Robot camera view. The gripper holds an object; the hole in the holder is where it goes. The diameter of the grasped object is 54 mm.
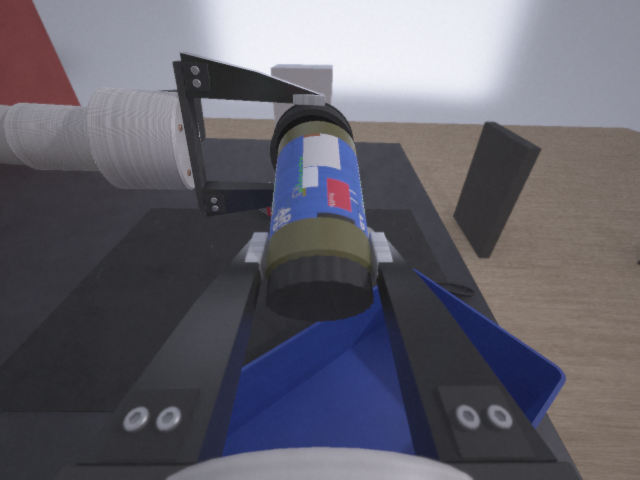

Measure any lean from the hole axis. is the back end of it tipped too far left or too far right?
right

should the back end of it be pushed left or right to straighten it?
left

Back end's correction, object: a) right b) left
b

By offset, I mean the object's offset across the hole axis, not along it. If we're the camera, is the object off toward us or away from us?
toward us

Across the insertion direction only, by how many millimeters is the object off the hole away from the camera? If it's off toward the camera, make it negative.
-11.6 mm

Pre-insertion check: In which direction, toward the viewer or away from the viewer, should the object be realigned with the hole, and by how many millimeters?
Away from the viewer, 11.6 mm

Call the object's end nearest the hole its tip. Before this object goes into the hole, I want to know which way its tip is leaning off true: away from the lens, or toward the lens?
Toward the lens

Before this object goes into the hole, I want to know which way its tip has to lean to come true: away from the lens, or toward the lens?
Away from the lens

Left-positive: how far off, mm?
-3.2 mm

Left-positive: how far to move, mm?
3.2 mm

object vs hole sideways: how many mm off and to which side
3.2 mm, right
